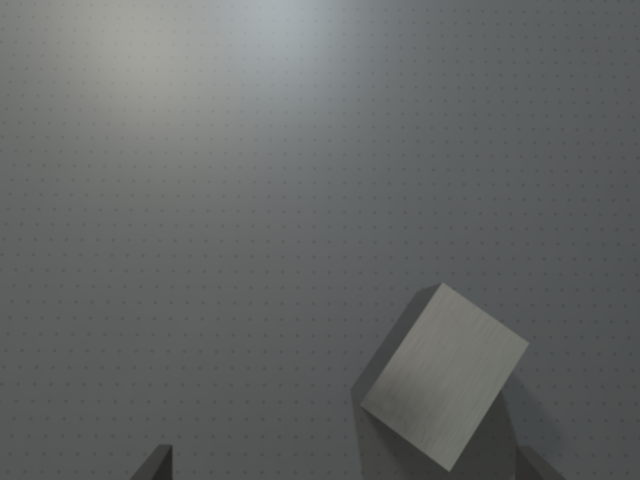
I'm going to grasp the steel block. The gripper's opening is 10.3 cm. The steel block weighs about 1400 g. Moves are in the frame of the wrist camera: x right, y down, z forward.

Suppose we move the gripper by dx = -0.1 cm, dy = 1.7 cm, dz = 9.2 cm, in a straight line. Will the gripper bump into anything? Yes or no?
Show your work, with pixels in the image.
Path of the gripper's tip: [344, 472] to [332, 416]
Height above the table: 12.6 cm to 3.3 cm
After 7.0 cm, a finger hits the steel block at [450, 444].
Answer: Yes

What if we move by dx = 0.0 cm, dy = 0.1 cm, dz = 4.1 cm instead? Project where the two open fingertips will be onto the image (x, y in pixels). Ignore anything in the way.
[205, 423] and [471, 424]

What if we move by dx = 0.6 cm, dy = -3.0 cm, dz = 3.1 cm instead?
[216, 347] and [498, 349]

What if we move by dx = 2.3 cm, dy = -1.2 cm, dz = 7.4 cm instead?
[273, 366] and [498, 367]

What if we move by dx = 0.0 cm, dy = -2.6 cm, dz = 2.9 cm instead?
[197, 359] and [482, 361]

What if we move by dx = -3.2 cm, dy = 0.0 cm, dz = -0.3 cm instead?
[58, 477] and [410, 478]

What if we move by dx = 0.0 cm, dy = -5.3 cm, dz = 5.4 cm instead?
[213, 279] and [461, 281]
